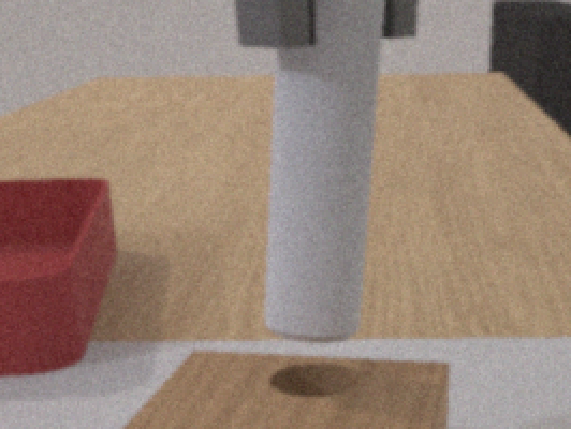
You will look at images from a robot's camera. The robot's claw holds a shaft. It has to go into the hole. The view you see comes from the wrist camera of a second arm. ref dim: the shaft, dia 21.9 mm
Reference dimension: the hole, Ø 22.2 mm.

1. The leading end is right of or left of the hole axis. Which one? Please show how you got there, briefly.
Leading end at (311, 333), hole at (316, 379)
Gap along the axis ≈ 11.0 mm
Pushed straight in, it lands at (312, 378)
Its miss has a component of 3.5 px left
Scale that way ≈ 4.23 px/mm
Offset = 3.5 / 4.23 = 0.8 mm
Answer: left
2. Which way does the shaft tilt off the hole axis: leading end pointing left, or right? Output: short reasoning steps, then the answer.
Leading end at (311, 333)
50 mm back along its center line: (325, 102)
If it were straight, that would be at (305, 103)
The difference has a component of 19.9 px right
At about 4.74 px/mm, that's 19.9 / 4.74 = 4.2 mm
Its rear end leans asin(4.2 / 50) = 5° that way, so its leading end points left
Answer: left
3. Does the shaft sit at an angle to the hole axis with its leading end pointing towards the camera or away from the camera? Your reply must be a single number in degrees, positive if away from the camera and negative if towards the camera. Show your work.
If it were straight, the shaft would be seen about 72° from end-on
It's seen about 77° from end-on
Its rear end leans 77 - 72 = 5° away from the camera, so its leading end points towards the camera
Answer: -5
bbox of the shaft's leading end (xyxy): [272, 324, 350, 343]
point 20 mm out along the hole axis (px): (314, 296)
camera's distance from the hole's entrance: 24.1 cm
